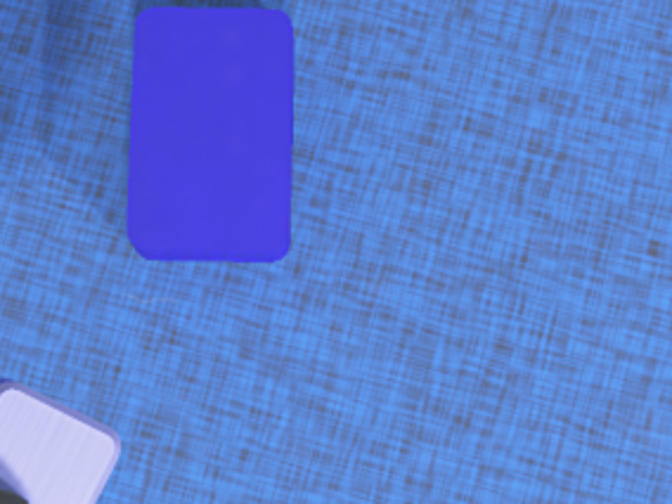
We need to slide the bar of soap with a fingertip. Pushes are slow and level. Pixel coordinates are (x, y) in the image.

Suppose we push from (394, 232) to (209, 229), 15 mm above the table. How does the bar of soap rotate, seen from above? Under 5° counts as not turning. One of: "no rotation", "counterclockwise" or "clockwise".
clockwise

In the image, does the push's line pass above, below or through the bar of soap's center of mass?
Below it

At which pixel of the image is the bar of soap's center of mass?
(213, 135)

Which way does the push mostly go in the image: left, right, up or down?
left
